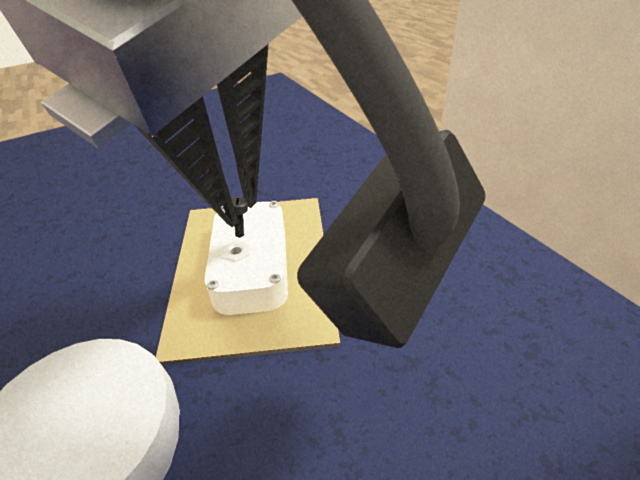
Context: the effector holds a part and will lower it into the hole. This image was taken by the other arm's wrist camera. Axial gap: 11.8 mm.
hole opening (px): x=235, y=249
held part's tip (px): x=239, y=235
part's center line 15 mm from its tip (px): x=238, y=213
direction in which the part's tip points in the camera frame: [-0.04, 0.83, 0.56]
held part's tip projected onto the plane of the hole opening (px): x=243, y=249
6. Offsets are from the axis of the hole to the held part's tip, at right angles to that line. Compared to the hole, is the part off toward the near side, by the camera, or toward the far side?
Toward the near side, 2.1 mm.
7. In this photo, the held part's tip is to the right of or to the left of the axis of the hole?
right
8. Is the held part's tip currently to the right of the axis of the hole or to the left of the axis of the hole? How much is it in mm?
4.2 mm right
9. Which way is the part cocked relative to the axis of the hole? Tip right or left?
left
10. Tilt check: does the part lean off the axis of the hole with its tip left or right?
left
